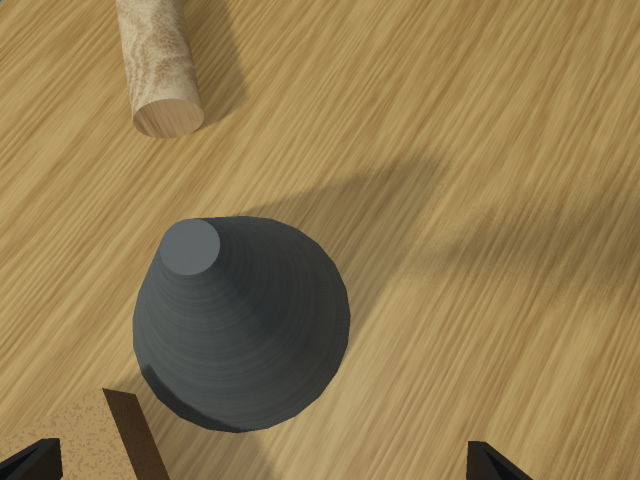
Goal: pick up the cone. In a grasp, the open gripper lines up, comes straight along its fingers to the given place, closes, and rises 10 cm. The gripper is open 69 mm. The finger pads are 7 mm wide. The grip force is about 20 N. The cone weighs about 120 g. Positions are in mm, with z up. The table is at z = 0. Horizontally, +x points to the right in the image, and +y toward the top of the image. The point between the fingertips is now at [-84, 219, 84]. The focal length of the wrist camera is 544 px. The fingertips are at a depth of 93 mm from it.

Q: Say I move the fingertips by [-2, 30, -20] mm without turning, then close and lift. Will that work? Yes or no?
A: No

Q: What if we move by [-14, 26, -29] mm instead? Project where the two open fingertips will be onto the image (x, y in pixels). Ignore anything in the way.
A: [76, 331] and [368, 333]

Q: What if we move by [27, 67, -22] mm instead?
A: [253, 162] and [531, 163]

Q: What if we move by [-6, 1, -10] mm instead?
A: [53, 451] and [419, 453]

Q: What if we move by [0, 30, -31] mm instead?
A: [138, 316] and [424, 317]
